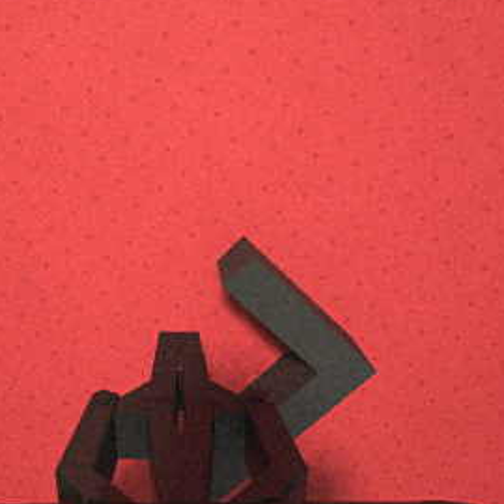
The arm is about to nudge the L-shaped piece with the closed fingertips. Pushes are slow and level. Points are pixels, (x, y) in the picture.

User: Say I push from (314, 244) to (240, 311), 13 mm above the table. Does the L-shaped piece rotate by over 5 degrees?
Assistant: Yes
